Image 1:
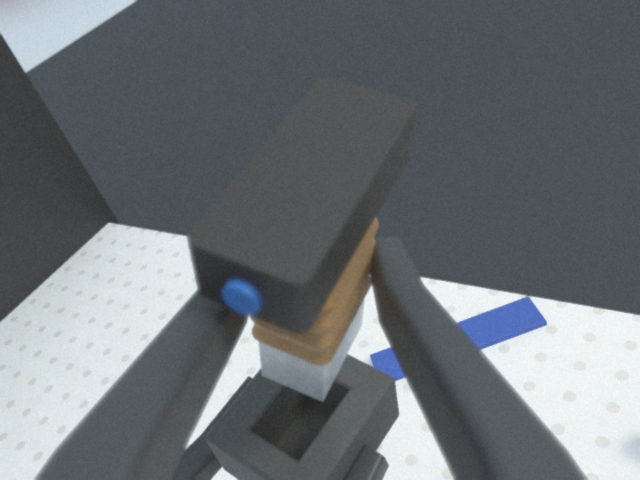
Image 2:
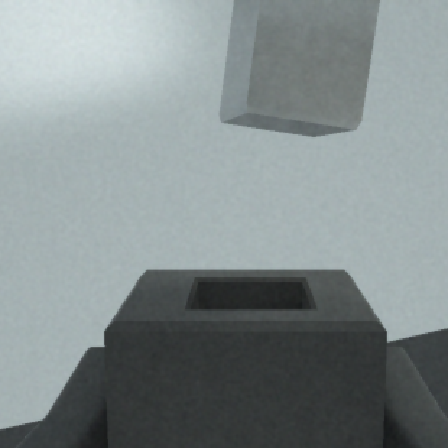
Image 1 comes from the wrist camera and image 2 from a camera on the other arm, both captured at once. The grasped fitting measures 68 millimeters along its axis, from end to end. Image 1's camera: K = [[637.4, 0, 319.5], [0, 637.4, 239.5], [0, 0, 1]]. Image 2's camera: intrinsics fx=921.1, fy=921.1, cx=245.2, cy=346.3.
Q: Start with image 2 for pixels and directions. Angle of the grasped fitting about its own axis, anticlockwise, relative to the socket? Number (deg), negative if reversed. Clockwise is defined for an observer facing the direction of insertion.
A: +10
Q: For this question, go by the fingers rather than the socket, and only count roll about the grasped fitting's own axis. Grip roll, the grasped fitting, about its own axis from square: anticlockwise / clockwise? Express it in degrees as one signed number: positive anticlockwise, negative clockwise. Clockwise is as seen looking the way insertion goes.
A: -25
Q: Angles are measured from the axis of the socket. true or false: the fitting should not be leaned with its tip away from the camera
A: false
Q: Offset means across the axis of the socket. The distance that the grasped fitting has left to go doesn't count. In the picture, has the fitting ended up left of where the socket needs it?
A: No
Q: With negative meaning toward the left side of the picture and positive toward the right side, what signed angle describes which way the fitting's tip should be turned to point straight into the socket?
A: +8°
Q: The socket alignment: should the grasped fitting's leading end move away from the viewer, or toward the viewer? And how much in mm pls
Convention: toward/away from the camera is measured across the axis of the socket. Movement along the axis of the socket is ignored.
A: 7.0 mm toward
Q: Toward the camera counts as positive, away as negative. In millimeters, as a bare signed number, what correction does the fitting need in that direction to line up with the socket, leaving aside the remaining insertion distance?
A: 7.0
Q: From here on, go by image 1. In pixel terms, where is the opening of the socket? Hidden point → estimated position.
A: [300, 408]
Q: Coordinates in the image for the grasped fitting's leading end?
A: [313, 352]
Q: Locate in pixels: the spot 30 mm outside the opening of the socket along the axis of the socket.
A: [280, 355]
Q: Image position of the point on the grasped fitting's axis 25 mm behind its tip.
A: [313, 297]
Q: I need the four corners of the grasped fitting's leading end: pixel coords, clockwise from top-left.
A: [305, 308], [359, 329], [322, 401], [264, 376]
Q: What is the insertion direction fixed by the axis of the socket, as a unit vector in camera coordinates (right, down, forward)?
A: [0.15, 0.67, 0.72]
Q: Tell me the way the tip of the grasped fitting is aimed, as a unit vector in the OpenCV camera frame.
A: [-0.01, 0.68, 0.74]
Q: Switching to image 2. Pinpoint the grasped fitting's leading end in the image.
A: [283, 126]
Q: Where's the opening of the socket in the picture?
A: [250, 292]
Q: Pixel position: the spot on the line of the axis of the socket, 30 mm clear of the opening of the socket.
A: [250, 102]
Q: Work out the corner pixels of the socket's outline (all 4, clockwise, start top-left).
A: [198, 278], [302, 278], [313, 309], [189, 309]
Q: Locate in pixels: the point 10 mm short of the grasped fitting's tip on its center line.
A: [292, 63]
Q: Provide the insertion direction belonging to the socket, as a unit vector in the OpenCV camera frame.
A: [0.00, 0.97, 0.24]
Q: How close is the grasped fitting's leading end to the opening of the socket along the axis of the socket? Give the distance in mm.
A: 26.4 mm
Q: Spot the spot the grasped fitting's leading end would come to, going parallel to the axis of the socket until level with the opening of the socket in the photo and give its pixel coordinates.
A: [282, 284]
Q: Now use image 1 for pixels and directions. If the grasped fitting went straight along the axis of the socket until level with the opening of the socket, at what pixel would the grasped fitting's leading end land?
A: [327, 399]
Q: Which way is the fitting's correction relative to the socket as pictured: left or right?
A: Left
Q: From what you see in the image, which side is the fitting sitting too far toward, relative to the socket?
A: The right
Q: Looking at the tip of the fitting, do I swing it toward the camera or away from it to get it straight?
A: Toward
